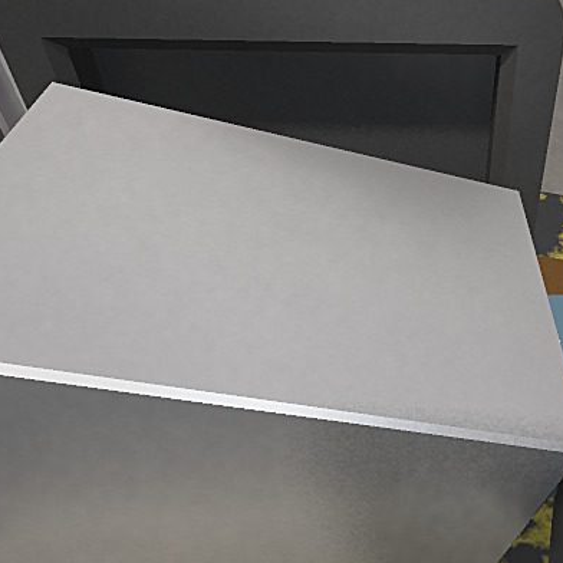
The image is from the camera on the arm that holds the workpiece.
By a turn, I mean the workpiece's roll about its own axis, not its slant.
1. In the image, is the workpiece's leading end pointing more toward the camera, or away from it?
Away
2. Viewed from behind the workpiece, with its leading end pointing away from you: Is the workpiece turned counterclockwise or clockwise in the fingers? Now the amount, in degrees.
15° clockwise
